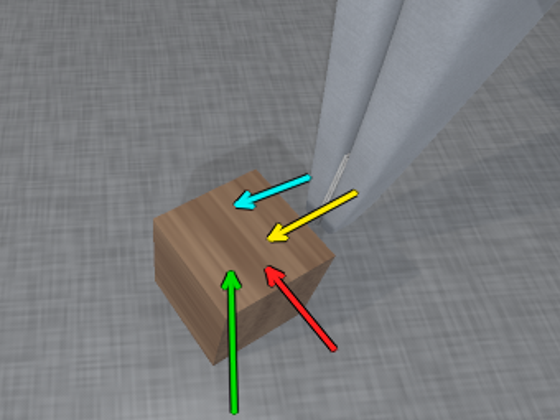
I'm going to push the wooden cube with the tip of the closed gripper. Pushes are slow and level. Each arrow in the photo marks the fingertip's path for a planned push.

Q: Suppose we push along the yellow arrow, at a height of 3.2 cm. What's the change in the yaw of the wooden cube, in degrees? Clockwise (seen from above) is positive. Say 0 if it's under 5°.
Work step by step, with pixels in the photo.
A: The push goes from (354, 192) to (270, 238).
In the photo, it goes mostly left.
The center of mass is at (233, 269). Projected to the push's height, it's at (237, 256).
The push's line passes through the center of mass.
Pushing left, through the center of mass, slides it with almost no turn.
Answer: 0
